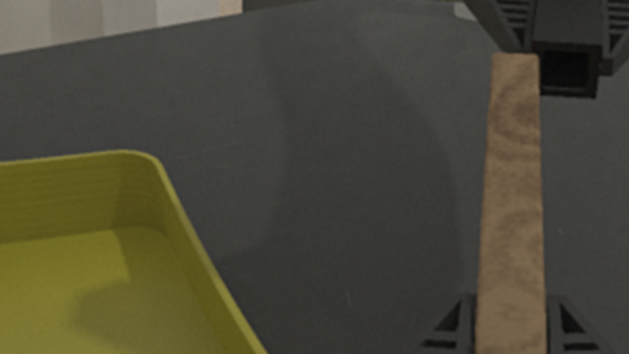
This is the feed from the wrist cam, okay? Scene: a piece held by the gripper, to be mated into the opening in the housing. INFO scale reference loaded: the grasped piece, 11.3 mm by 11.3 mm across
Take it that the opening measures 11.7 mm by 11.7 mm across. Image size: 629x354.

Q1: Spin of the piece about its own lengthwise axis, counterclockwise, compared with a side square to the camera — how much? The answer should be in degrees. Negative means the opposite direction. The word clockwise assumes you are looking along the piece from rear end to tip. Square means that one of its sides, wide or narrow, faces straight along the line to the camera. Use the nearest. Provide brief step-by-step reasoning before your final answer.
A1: Across its tip, its midline runs from (494, 68) to (533, 70)
Square to the camera, that would run from (494, 68) to (533, 69)
So it's rolled about 2° clockwise
=> -2

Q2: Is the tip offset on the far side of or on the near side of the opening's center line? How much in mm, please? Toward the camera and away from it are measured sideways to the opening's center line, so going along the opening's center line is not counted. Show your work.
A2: Tip at (514, 69), opening at (565, 70)
Gap along the axis ≈ 1.9 mm
Pushed straight in, it lands at (514, 65)
Its miss has a component of 0.9 px to the near side
Scale that way ≈ 3.17 px/mm
Offset = 0.9 / 3.17 = 0.3 mm
=> 0.3 mm to the near side

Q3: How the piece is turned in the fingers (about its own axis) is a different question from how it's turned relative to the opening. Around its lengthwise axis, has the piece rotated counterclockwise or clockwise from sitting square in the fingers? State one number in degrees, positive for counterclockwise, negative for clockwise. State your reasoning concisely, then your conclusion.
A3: Across its tip, its midline runs from (494, 68) to (533, 70)
Square in the fingers, that would run from (494, 68) to (533, 69)
So it's rolled about 2° clockwise
=> -2

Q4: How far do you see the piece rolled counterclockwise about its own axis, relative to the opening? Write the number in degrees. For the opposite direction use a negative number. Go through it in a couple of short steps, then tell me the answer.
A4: Across its tip, its midline runs from (494, 68) to (533, 70)
Matched to the opening, that would run from (494, 68) to (533, 69)
So it's rolled about 2° clockwise
=> -2

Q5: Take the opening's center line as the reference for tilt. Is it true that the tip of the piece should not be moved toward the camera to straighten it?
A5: Yes

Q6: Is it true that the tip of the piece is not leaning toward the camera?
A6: No

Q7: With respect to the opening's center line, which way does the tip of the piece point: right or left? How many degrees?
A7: 5° left

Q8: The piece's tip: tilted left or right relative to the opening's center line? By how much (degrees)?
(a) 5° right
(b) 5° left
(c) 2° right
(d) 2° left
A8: b

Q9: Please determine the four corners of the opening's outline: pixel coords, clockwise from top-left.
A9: (543, 50), (590, 53), (586, 90), (541, 87)

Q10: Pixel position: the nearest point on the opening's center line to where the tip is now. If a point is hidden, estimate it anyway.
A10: (565, 75)
